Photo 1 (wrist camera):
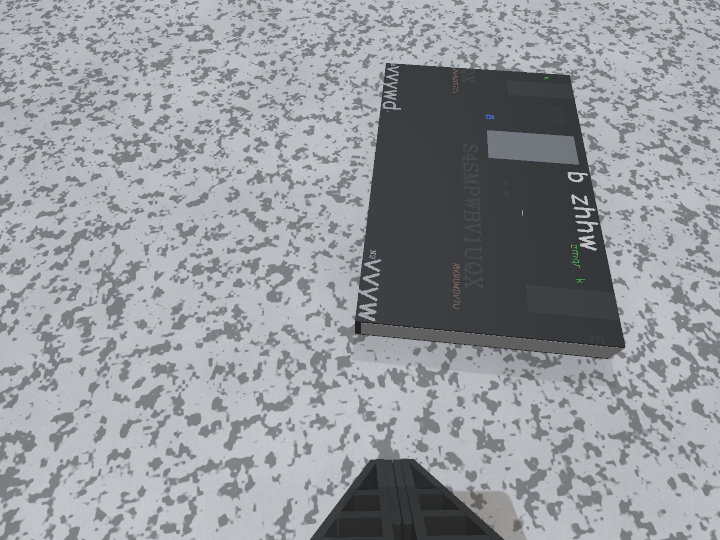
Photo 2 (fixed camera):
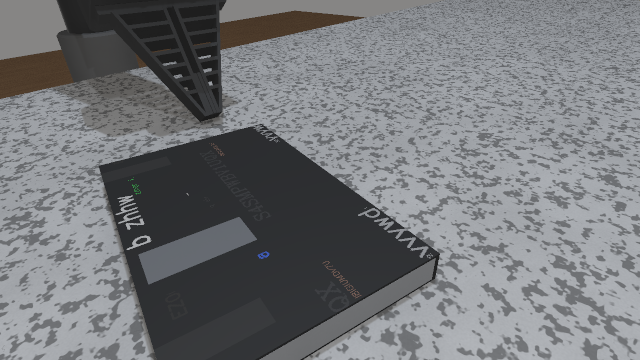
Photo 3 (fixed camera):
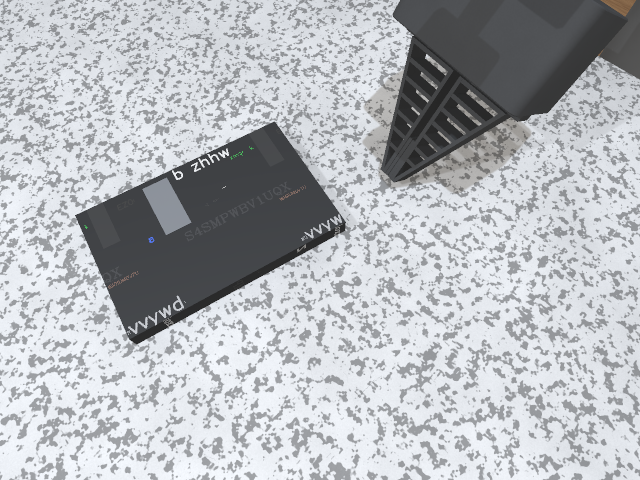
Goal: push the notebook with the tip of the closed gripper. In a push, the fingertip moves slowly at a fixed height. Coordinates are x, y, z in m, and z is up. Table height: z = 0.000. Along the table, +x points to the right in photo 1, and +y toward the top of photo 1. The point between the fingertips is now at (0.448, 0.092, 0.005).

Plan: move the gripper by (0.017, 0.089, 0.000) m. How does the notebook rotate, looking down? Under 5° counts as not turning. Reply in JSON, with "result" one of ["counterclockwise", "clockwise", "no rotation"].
{"result": "clockwise"}

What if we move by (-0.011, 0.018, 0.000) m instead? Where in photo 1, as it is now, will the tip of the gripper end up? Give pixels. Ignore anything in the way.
(356, 419)

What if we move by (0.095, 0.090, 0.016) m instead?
(635, 215)
